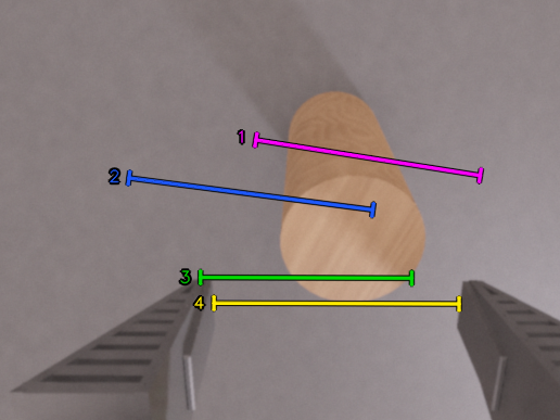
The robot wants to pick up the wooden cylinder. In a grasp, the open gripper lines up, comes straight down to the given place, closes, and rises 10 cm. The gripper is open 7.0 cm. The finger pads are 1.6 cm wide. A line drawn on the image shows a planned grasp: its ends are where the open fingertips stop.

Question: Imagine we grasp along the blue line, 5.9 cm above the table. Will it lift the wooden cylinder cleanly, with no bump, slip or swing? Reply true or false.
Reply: false
